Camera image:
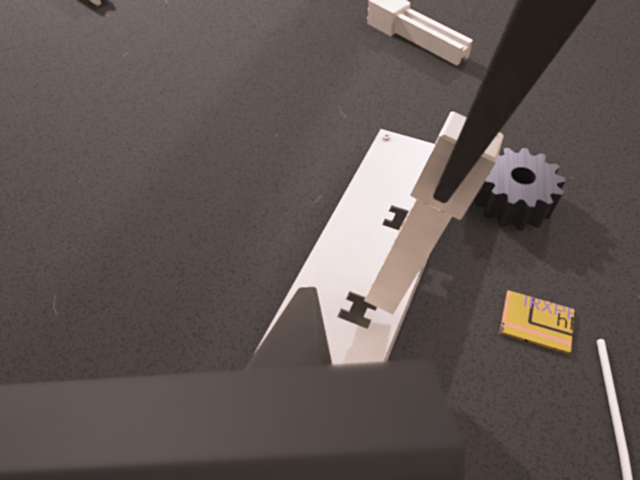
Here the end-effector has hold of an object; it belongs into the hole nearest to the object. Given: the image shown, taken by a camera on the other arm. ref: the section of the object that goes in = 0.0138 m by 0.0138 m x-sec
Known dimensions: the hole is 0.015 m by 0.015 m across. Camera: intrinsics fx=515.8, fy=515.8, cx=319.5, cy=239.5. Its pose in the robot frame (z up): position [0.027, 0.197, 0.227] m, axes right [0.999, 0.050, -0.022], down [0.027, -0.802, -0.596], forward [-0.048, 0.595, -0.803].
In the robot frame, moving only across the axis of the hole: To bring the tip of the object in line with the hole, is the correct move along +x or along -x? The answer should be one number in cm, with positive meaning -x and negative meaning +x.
1.0

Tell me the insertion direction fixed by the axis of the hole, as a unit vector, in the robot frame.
[0.00, 0.00, -1.00]

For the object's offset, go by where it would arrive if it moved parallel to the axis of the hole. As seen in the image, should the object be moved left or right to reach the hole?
Left

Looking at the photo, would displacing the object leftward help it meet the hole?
Yes

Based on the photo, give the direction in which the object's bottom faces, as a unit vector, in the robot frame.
[-0.27, -0.16, -0.95]

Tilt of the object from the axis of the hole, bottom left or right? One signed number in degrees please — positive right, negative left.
-15

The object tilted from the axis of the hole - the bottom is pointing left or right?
left

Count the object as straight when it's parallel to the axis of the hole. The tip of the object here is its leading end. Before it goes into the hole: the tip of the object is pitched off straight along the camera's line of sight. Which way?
Toward the lens

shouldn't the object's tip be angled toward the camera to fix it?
no

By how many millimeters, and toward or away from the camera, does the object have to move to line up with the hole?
2 mm toward the camera.

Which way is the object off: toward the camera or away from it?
Away from the camera, 2 mm.

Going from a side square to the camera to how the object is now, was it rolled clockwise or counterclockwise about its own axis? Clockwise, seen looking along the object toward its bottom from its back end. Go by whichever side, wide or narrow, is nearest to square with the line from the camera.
counterclockwise
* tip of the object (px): (383, 297)
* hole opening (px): (358, 309)
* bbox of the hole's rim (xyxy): [338, 291, 378, 328]
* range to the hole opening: 23.8 cm
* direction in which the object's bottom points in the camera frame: [-0.26, 0.69, 0.68]
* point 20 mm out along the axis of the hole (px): (360, 286)
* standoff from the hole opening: 1.1 cm
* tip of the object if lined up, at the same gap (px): (359, 297)
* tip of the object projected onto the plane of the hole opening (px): (381, 309)
